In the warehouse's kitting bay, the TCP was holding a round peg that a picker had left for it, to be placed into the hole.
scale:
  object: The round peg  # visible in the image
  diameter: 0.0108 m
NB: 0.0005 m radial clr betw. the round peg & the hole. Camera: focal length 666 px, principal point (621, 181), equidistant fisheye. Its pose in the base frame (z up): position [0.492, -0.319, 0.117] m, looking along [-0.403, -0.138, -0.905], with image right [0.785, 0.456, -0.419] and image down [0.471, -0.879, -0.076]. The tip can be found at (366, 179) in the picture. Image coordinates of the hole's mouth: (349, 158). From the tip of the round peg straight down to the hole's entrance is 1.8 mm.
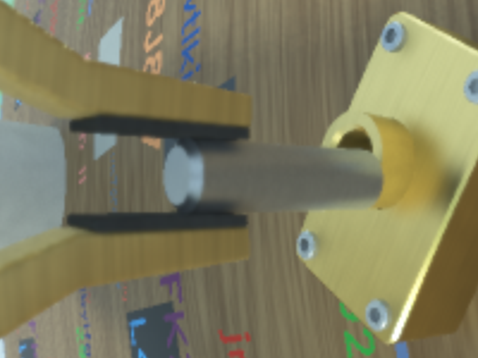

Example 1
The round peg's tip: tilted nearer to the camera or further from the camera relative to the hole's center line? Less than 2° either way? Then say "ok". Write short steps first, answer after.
If it were straight, the round peg would be seen about 47° from end-on
It's seen about 44° from end-on
Its back end leans 47 - 44 = 3° nearer to the camera, so its tip points further from the camera
Answer: further
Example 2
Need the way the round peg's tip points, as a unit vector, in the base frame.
[-0.07, 0.03, -1.00]
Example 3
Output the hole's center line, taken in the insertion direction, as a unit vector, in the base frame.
[0.00, 0.00, -1.00]
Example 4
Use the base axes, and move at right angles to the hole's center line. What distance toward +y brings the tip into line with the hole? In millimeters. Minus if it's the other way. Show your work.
Move toward the bottom of the picture ≈ -3.5 mm, along [0.39, -0.92, 0.00]
Move further from the camera ≈ 7.8 mm, along [-0.92, -0.39, 0.00]
y: -3.5 × -0.92 + 7.8 × -0.39 = 0.2 mm
Answer: 0.2
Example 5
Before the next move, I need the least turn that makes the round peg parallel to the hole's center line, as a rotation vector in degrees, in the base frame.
[-2, -4, 0]
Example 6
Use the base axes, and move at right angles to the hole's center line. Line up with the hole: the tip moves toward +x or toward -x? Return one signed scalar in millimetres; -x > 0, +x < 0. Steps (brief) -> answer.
Move toward the bottom of the picture ≈ -3.5 mm, along [0.39, -0.92, 0.00]
Move further from the camera ≈ 7.8 mm, along [-0.92, -0.39, 0.00]
x: -3.5 × 0.39 + 7.8 × -0.92 = -8.5 mm
Answer: 8.5
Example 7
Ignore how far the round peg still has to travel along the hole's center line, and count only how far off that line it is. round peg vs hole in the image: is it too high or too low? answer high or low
low
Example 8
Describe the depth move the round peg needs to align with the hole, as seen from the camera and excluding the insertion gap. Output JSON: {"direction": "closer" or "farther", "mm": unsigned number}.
{"direction": "farther", "mm": 7.8}
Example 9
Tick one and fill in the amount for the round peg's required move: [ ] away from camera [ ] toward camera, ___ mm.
Away from camera, 7.8 mm
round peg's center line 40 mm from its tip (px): (178, 175)
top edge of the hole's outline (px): (353, 128)
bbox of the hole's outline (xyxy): [329, 128, 369, 189]
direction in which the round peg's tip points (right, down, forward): [0.38, 0.01, 0.92]
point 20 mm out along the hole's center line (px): (265, 147)
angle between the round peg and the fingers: 0°
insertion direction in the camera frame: [0.42, 0.08, 0.90]
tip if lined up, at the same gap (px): (342, 157)
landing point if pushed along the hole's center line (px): (373, 180)
